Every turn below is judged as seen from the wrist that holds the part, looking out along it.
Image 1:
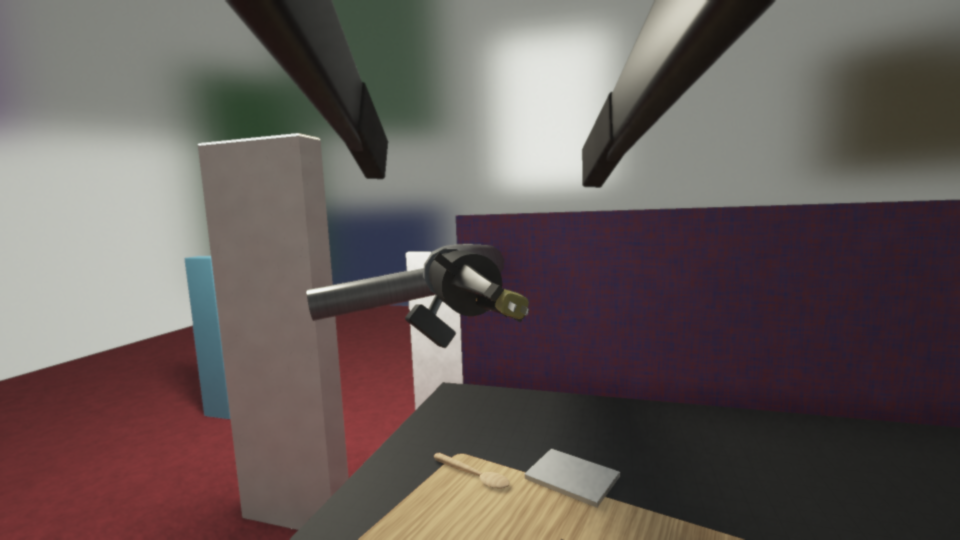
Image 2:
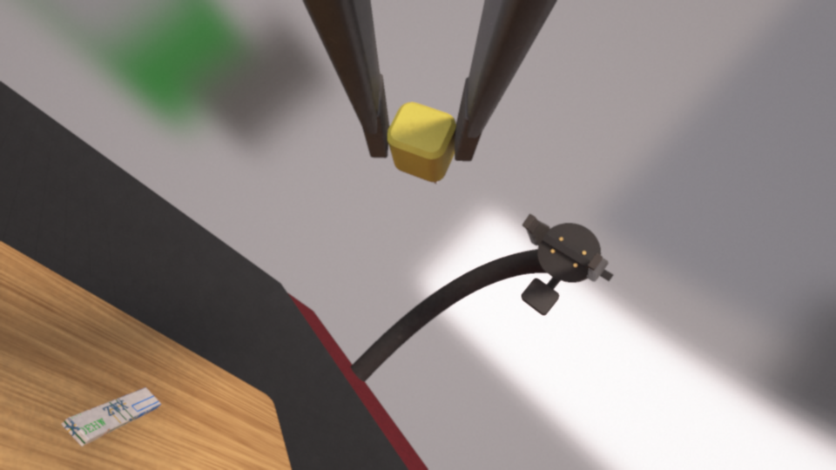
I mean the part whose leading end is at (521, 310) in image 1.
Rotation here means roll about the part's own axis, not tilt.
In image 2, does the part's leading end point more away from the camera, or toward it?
Away
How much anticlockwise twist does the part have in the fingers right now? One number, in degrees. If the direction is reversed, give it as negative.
-21.4
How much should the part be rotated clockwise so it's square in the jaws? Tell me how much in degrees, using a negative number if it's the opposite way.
-21.4
